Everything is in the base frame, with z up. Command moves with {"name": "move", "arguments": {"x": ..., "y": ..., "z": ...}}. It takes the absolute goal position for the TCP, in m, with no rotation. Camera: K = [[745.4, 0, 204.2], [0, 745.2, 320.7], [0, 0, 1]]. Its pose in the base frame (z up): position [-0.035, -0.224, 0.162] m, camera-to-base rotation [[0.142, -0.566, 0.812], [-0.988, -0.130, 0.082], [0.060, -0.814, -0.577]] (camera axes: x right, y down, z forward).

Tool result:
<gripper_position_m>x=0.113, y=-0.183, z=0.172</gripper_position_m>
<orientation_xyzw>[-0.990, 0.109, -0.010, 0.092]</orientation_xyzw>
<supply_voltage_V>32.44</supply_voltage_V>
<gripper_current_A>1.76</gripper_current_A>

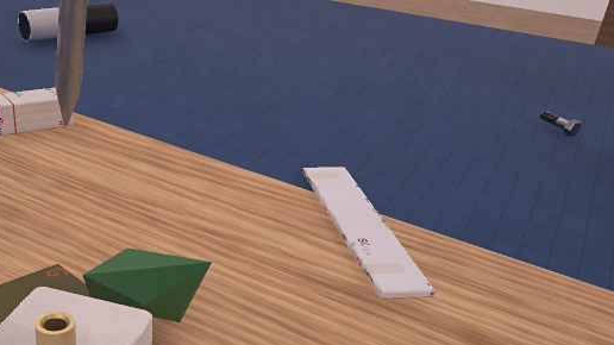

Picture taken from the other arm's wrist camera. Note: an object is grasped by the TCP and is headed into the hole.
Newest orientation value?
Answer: [-0.990, 0.109, -0.010, 0.092]
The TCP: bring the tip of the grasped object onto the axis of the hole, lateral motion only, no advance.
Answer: {"name": "move", "arguments": {"x": 0.108, "y": -0.180, "z": 0.172}}
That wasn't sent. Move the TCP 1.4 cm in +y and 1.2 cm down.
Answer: {"name": "move", "arguments": {"x": 0.113, "y": -0.169, "z": 0.160}}
